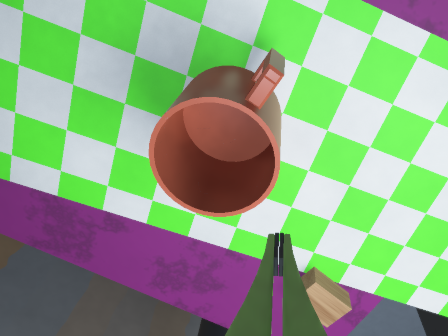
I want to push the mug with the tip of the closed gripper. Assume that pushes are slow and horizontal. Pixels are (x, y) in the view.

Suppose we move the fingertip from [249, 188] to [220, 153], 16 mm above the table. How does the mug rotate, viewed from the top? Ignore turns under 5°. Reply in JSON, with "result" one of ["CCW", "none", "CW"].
{"result": "CW"}
